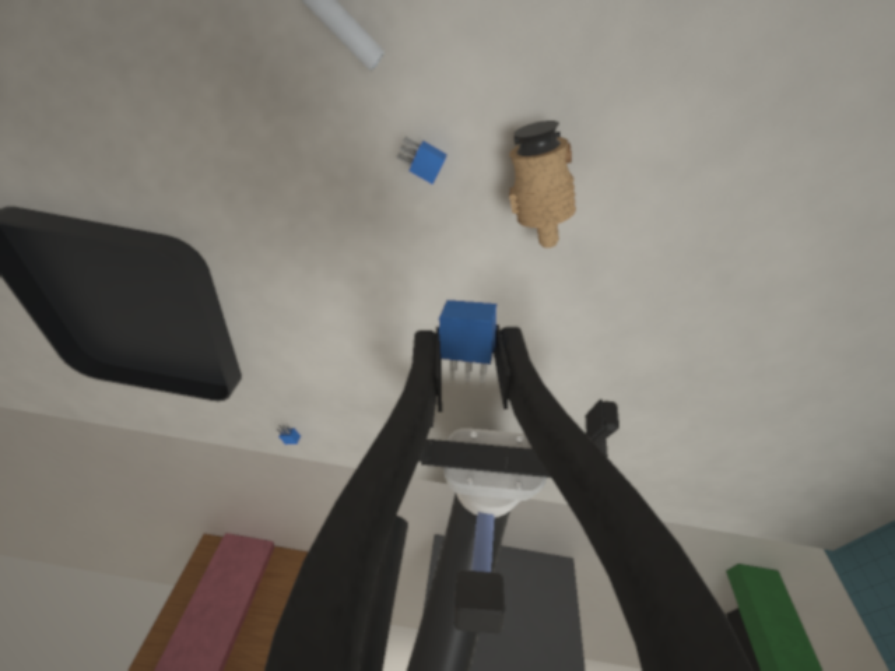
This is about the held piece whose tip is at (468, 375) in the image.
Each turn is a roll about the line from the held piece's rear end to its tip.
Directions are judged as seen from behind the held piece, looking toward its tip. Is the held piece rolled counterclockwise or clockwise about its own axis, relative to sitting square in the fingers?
Clockwise
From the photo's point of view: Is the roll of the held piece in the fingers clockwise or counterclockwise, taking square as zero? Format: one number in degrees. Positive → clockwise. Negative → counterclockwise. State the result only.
13
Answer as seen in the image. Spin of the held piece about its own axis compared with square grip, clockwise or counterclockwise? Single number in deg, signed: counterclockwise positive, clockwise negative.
-13
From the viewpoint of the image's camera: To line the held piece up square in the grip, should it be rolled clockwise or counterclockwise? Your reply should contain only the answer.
Counterclockwise
